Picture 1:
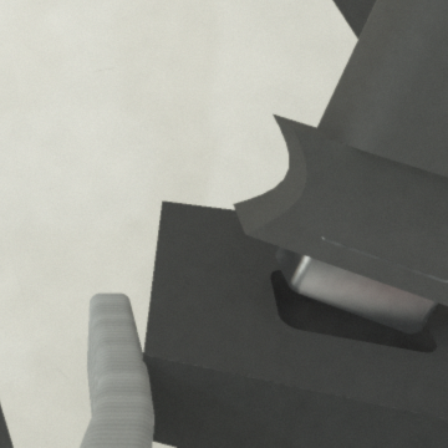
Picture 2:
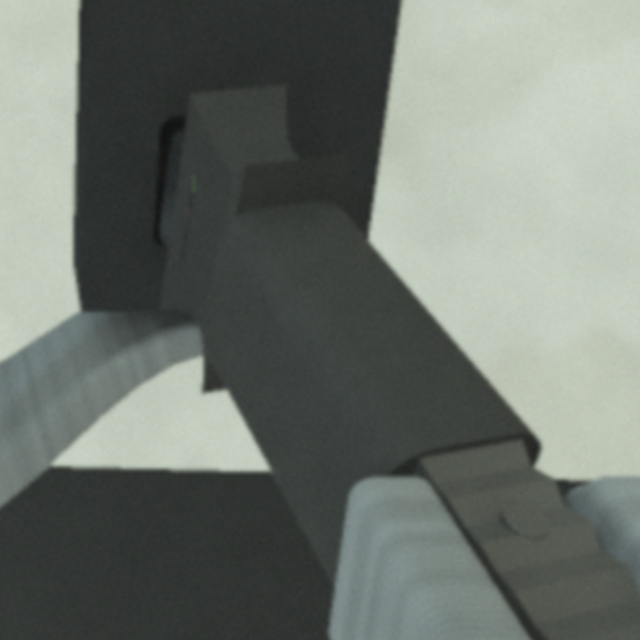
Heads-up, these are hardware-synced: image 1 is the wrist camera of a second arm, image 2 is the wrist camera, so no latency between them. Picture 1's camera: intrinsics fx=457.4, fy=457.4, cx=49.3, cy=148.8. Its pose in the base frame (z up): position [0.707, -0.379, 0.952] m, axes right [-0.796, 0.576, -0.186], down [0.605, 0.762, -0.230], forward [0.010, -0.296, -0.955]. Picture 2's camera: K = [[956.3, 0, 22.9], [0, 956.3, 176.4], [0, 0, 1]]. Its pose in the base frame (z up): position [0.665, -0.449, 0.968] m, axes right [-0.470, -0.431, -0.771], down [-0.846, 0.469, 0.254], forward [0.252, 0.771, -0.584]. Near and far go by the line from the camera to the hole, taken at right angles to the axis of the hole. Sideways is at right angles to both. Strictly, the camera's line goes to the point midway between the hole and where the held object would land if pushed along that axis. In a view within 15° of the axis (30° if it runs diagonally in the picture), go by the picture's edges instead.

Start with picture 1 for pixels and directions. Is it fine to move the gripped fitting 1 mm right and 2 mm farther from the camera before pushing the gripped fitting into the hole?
Not yet. Swing the gripped fitting's rear end 8° left and 17° closer to the camera, pivoting on its tip. Then make that move, and push it straight in.
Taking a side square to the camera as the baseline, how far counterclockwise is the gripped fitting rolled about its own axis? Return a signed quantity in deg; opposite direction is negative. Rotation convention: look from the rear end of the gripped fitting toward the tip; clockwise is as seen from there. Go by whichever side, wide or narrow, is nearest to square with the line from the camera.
27
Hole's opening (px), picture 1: (345, 306)
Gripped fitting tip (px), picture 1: (339, 293)
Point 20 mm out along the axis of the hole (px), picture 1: (383, 195)
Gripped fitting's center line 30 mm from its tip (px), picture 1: (442, 105)
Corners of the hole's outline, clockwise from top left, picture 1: (268, 267), (404, 288), (443, 356), (280, 326)
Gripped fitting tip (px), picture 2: (201, 180)
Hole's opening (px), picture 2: (203, 184)
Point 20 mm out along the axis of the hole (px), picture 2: (236, 242)
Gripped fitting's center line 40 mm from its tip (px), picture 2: (347, 393)
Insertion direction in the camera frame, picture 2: [-0.02, -0.34, 0.94]
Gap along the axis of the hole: 3 mm
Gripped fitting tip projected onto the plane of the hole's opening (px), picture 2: (197, 172)
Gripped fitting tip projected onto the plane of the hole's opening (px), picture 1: (334, 309)
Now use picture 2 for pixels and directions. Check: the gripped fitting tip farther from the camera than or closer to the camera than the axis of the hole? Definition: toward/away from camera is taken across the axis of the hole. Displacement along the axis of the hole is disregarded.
Closer
